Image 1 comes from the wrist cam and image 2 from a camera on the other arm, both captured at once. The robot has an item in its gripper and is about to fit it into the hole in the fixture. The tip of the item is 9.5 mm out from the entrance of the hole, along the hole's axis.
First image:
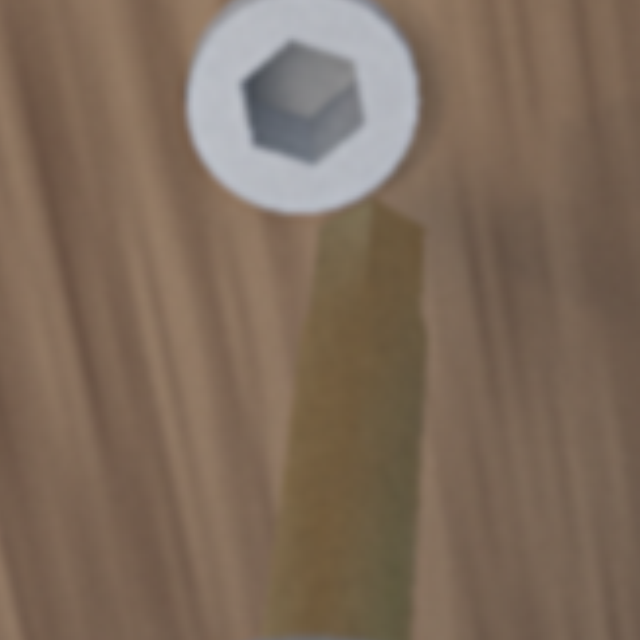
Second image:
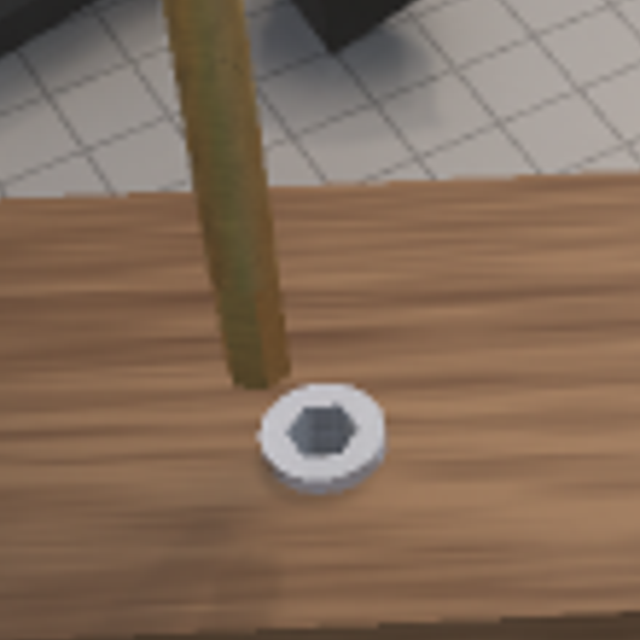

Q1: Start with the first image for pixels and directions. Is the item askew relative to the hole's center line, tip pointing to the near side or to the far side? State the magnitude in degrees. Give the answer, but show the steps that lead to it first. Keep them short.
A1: If it were straight, the item would be seen about 22° from end-on
It's seen about 20° from end-on
Its rear end leans 22 - 20 = 2° to the near side, so its tip points to the far side
So: far side, 2 deg
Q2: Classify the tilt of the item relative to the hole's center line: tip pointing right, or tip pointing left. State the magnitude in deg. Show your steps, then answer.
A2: Tip at [371, 252]
30 mm back along its center line: [345, 551]
If it were straight, that would be at [413, 576]
The difference has a component of 65.3 px left
At about 28.18 px/mm, that's 65.3 / 28.18 = 2.3 mm
Its rear end leans asin(2.3 / 30) = 4° that way, so its tip points right
So: right, 4 deg
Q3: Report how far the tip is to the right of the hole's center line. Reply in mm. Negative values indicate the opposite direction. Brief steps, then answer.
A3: Tip at [371, 252], hole at [302, 103]
Gap along the axis ≈ 9.5 mm
Pushed straight in, it lands at [361, 169]
Its miss has a component of 50.5 px right
Scale that way ≈ 22.92 px/mm
Offset = 50.5 / 22.92 = 2.2 mm
So: 2.2
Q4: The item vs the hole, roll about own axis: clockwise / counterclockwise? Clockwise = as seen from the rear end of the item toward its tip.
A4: clockwise
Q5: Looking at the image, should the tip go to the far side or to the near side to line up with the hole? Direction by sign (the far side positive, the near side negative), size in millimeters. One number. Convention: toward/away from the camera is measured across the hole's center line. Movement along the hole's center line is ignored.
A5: -3.3
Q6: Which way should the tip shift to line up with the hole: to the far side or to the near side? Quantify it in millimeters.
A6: near side, 3.3 mm
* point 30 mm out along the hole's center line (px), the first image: [331, 388]
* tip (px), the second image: [258, 371]
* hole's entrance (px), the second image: [322, 430]
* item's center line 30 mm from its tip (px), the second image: [207, 31]
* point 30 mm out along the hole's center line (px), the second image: [262, 144]
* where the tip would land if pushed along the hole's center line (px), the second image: [278, 452]
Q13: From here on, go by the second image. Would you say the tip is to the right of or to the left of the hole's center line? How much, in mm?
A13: left, 3.8 mm
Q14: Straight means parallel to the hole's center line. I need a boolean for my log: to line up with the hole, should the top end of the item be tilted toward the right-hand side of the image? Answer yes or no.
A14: no
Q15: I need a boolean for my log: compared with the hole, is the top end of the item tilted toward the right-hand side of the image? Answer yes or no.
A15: yes
